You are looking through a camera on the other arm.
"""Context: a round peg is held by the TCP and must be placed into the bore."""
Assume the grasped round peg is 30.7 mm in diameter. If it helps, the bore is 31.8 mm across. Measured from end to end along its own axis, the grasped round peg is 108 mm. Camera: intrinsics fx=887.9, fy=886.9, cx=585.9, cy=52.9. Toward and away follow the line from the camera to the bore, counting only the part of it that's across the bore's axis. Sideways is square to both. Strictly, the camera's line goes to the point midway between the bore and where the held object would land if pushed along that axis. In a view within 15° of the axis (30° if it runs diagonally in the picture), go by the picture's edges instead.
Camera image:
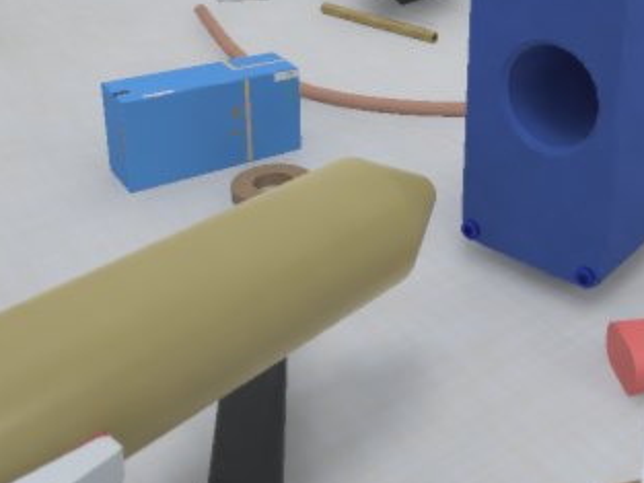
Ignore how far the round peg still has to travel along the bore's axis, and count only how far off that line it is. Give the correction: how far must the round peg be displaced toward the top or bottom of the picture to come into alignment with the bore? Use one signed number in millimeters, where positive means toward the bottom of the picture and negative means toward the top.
-5.8 mm

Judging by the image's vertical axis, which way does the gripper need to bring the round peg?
Up
